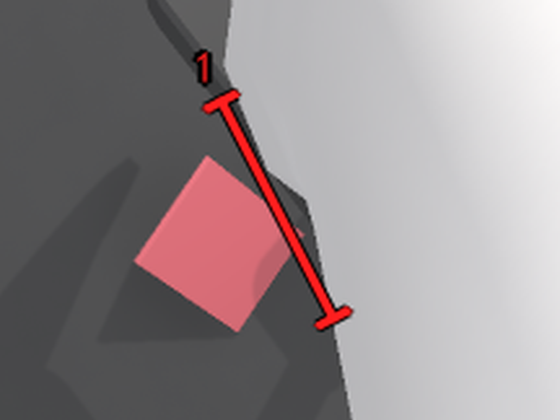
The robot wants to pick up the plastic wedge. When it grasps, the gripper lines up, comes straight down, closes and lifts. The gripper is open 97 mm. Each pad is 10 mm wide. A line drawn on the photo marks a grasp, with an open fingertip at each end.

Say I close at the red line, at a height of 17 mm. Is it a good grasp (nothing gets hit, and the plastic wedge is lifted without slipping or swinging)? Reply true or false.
false
